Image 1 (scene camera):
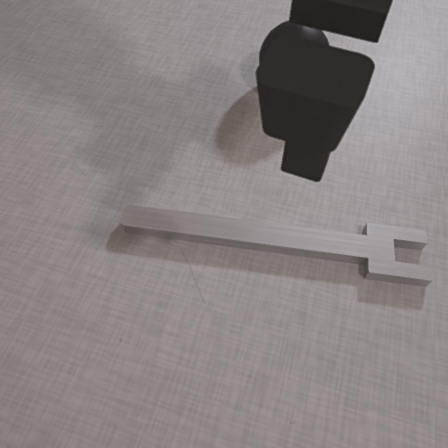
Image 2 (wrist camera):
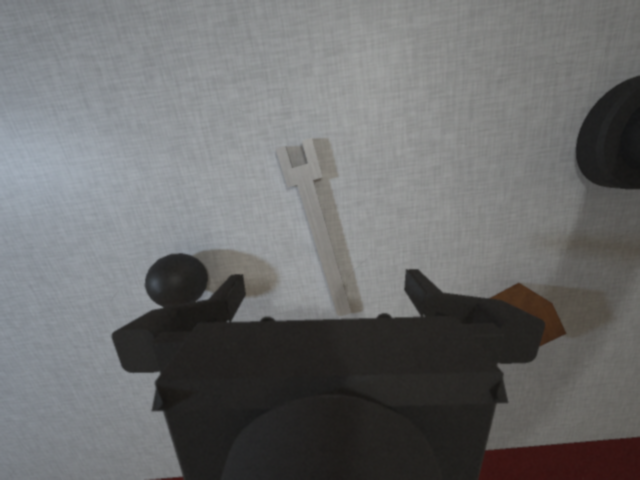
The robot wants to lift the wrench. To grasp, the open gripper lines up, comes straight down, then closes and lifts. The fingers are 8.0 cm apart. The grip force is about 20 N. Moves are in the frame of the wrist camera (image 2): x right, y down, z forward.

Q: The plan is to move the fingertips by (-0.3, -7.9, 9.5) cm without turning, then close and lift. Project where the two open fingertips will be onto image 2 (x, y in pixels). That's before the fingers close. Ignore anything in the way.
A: (273, 175) and (364, 172)

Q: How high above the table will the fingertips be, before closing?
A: 0.5 cm

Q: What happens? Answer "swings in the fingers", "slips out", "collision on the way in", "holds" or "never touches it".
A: holds
